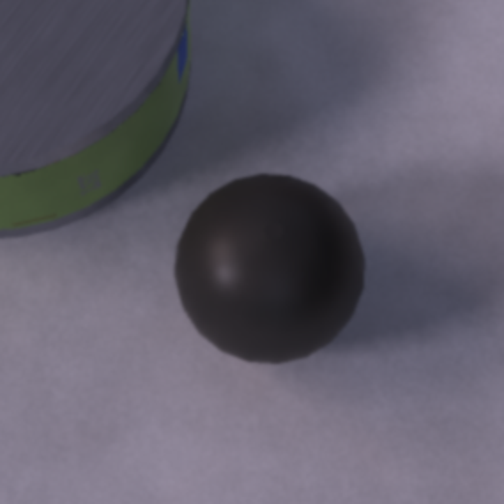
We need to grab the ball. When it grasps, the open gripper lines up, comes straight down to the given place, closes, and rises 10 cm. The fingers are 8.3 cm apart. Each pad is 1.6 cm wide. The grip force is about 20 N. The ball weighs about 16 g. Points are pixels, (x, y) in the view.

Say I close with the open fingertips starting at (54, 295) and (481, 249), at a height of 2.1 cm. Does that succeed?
Yes
